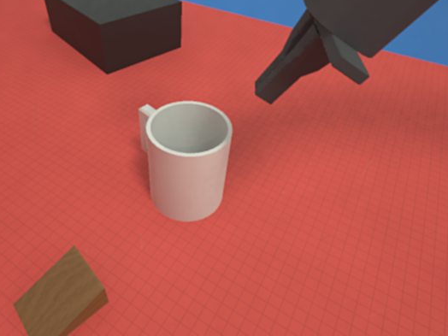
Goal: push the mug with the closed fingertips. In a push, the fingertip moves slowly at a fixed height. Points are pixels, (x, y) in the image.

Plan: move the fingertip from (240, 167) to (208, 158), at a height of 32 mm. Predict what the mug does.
It slides, and turns counterclockwise by about 10° (seen from above).
